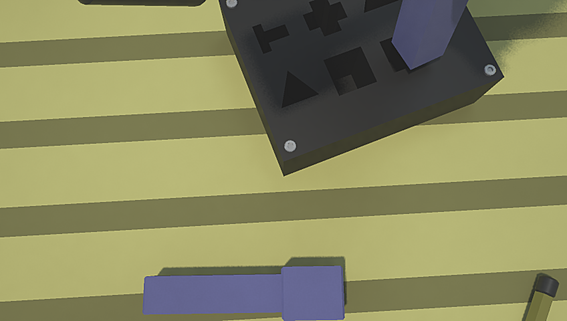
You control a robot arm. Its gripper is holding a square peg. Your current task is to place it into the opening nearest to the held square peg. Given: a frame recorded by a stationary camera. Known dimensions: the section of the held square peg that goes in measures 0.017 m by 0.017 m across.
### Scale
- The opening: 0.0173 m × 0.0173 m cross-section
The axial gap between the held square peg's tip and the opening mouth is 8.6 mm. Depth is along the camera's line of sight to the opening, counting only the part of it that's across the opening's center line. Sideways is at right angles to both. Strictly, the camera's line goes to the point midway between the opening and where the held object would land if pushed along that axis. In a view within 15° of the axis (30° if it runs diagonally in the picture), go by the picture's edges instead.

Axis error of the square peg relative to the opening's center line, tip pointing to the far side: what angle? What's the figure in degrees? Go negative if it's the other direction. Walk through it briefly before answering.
If it were straight, the square peg would be seen about 30° from end-on
It's seen about 36° from end-on
Its upper end leans 36 - 30 = 6° to the far side, so its tip points to the near side
Answer: -6
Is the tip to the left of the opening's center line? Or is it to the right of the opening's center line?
right
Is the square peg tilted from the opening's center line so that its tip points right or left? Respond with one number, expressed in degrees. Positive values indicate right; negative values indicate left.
7
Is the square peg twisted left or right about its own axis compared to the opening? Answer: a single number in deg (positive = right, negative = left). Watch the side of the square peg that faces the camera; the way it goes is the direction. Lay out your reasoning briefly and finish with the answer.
Across its tip, its midline runs from (407, 37) to (425, 62)
Matched to the opening, that would run from (409, 36) to (424, 62)
So it's rolled about 4° right
Answer: 4
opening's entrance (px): (403, 51)
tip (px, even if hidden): (416, 49)
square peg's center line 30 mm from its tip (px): (432, 6)
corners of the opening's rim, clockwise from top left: (379, 41), (411, 30), (426, 60), (394, 72)
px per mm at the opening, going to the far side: 1.9
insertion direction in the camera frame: [0.00, 0.22, 0.98]
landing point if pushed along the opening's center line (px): (411, 57)
